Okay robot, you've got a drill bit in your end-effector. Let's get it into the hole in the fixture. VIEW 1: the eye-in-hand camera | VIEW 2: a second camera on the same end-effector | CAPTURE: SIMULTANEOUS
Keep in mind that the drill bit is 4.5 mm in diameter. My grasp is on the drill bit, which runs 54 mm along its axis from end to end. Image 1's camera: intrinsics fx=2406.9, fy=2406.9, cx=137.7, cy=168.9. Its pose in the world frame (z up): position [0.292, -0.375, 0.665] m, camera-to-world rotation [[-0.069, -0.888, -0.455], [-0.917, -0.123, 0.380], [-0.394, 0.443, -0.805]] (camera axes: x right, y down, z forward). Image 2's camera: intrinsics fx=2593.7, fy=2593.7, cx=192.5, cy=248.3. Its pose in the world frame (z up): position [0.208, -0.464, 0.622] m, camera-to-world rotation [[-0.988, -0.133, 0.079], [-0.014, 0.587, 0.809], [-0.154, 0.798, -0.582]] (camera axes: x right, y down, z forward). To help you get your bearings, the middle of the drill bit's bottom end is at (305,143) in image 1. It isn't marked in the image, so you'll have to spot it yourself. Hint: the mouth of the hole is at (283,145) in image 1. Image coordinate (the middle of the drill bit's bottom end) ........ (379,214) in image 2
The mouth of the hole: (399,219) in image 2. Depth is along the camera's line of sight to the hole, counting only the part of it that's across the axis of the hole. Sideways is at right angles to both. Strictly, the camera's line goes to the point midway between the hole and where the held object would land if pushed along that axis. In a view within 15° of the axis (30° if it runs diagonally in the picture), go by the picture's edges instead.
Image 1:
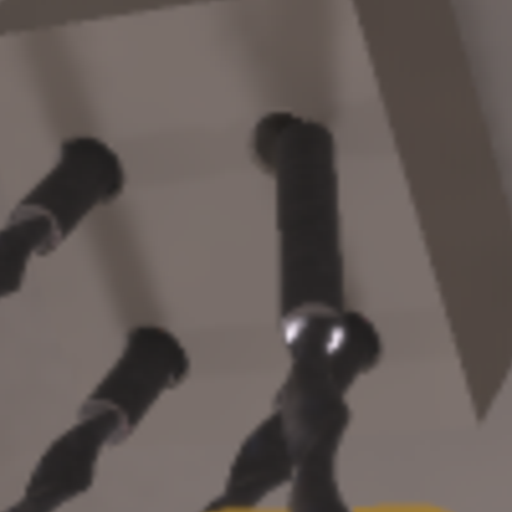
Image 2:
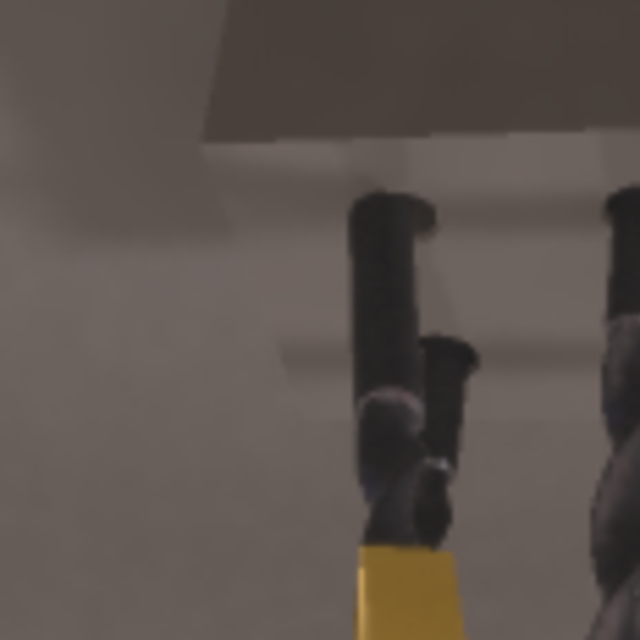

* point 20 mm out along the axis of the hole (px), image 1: (186,268)
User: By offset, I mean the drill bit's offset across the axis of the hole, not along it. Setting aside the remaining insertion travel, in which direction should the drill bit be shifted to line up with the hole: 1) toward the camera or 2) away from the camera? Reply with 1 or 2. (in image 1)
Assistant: 2
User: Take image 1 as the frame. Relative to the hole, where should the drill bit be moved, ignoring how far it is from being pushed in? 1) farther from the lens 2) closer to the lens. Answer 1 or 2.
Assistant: 1
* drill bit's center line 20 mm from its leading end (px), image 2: (387,381)
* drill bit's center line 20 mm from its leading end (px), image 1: (311,298)
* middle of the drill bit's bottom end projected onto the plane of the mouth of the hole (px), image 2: (382,195)
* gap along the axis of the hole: 1.7 mm
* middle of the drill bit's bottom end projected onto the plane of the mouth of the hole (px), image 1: (312,133)
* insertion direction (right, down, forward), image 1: [0.39, -0.44, 0.81]
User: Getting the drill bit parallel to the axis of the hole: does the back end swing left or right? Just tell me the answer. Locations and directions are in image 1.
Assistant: left
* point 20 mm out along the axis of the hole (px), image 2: (367,453)
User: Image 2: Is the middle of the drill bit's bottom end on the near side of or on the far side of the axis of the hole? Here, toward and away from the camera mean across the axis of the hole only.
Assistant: near side
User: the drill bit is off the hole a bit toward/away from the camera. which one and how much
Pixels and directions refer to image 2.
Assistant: toward, 2.5 mm
